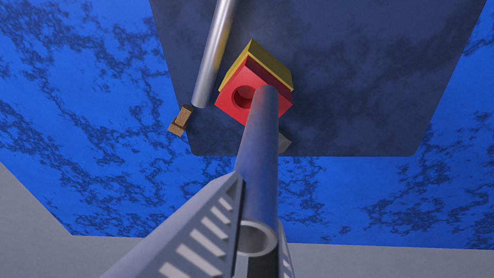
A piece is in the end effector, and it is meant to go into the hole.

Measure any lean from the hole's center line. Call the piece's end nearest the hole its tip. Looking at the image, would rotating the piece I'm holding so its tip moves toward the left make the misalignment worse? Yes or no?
No
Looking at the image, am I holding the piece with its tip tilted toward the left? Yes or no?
No
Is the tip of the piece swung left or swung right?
It's swung right.
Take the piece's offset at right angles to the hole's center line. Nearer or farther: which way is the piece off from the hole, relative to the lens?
Nearer
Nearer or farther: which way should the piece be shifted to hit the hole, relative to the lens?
Farther
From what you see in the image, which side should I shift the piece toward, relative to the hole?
The left
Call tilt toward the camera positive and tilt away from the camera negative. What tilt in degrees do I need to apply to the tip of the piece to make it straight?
+3°
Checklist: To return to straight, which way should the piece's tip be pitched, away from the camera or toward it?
The tip should be pitched 3° toward the camera.
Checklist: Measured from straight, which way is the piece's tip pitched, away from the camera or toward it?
The tip is pitched 3° away from the camera.
